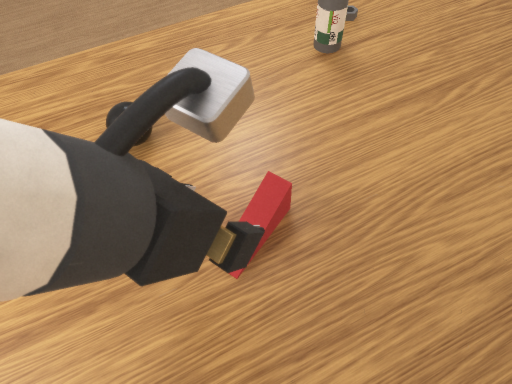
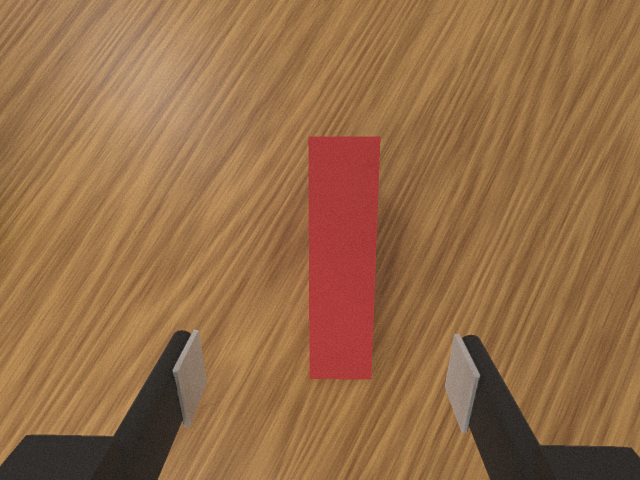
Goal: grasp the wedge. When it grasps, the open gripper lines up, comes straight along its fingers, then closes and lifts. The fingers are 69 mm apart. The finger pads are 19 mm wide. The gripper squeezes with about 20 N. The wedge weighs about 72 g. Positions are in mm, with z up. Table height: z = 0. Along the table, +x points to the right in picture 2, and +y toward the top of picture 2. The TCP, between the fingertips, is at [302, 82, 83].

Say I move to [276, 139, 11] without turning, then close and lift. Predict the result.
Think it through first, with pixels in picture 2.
Open fingertips: [203, 222] and [342, 223]
Their height above the table: 11 mm
Way in: a finger hits the wedge at [344, 263].
Answer: A finger hits the wedge on the way in.

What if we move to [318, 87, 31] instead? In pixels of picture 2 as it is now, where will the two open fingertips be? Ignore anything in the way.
[280, 331] and [447, 334]

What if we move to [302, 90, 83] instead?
[205, 327] and [446, 330]

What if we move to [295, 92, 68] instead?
[199, 320] and [411, 323]

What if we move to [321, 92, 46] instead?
[285, 320] and [467, 322]

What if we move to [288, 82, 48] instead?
[195, 346] and [380, 349]

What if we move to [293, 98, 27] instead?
[225, 304] and [384, 307]
